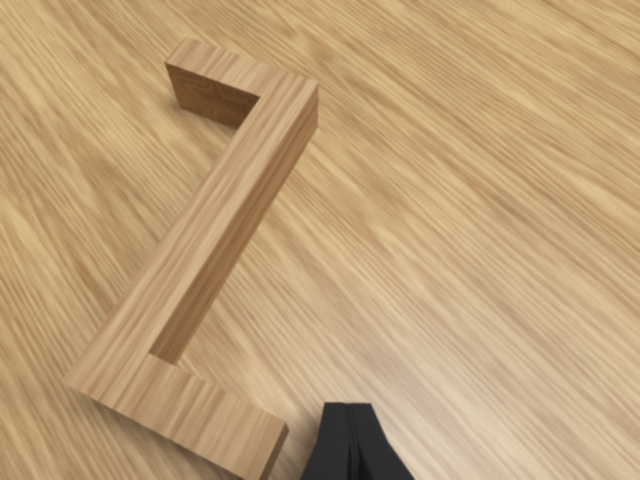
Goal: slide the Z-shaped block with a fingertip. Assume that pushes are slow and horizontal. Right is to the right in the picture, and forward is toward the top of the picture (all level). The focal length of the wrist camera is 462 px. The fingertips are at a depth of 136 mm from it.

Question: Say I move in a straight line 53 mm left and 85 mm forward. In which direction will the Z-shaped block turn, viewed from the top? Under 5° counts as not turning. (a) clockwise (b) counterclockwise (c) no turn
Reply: c
